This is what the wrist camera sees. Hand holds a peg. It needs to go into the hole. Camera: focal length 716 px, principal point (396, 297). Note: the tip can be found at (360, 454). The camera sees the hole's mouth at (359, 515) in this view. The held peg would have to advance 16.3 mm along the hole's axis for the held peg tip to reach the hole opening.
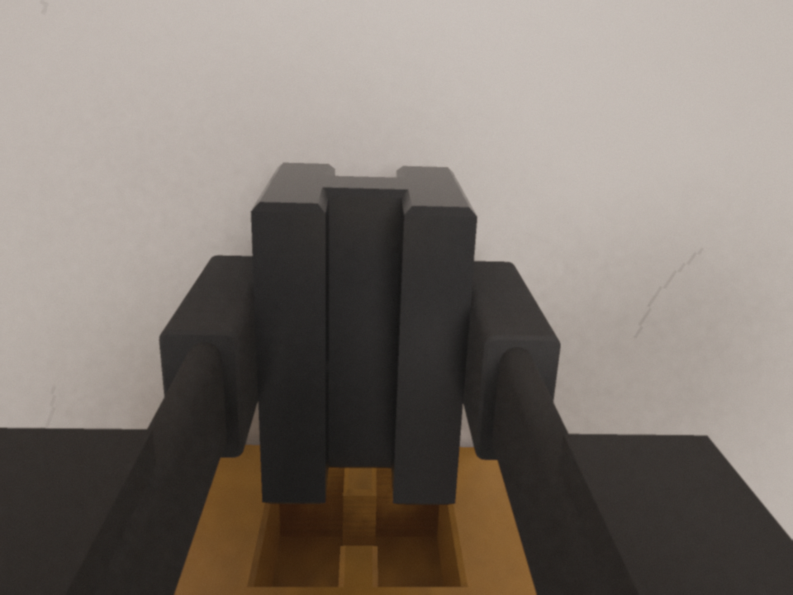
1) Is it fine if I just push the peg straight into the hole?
Not yet. Move the peg 2.1 mm further from the camera. Then guide it straight in.
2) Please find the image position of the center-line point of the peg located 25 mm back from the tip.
(362, 336)
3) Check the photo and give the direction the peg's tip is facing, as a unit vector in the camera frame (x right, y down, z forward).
[-0.03, 0.93, 0.36]
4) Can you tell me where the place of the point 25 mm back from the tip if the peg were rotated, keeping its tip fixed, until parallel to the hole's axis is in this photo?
(362, 336)
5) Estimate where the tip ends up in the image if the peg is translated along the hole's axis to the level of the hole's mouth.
(358, 522)
